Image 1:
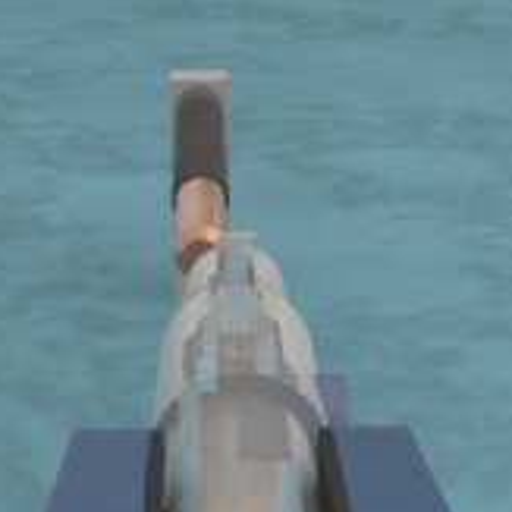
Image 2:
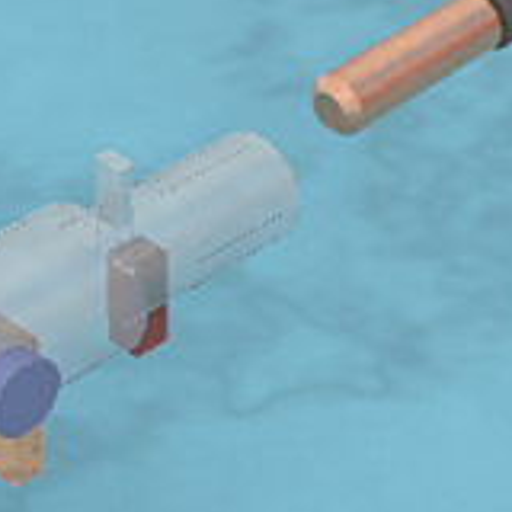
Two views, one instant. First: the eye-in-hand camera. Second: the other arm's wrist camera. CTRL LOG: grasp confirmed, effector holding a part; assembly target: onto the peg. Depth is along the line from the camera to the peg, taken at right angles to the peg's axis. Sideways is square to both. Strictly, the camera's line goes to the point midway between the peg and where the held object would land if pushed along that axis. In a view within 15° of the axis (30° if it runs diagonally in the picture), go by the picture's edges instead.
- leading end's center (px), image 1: x=234, y=292
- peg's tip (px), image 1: x=201, y=255
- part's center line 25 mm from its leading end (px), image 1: x=236, y=355
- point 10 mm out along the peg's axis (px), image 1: x=201, y=278
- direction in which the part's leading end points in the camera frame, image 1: [0.03, -0.40, 0.91]
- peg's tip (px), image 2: x=328, y=111
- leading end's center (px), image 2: x=259, y=183
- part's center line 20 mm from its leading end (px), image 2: x=129, y=255
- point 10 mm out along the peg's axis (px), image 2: x=270, y=146
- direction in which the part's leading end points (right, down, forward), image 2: [0.59, -0.38, 0.71]
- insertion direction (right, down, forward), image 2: [0.58, -0.42, 0.70]
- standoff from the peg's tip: 16 mm
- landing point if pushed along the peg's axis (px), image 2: x=355, y=124
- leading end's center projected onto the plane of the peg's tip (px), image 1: x=231, y=254
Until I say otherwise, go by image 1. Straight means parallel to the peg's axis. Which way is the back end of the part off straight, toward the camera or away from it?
Toward the camera, by 2°.
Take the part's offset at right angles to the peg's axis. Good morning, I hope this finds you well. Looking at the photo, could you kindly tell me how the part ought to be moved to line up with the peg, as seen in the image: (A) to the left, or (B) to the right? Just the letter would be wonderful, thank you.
A
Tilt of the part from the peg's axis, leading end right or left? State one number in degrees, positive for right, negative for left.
1
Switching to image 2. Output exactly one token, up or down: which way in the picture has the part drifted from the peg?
down
